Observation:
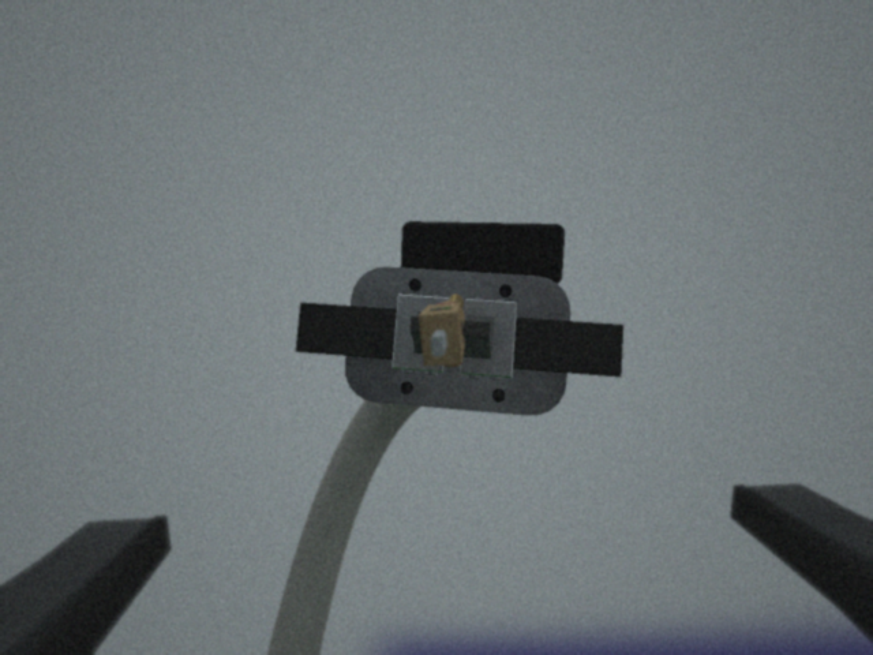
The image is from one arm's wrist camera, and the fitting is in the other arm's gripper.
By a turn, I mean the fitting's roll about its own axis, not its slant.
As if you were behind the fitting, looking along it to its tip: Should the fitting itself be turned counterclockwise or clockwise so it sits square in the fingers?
counterclockwise
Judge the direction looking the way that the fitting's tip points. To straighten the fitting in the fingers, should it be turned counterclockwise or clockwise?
counterclockwise
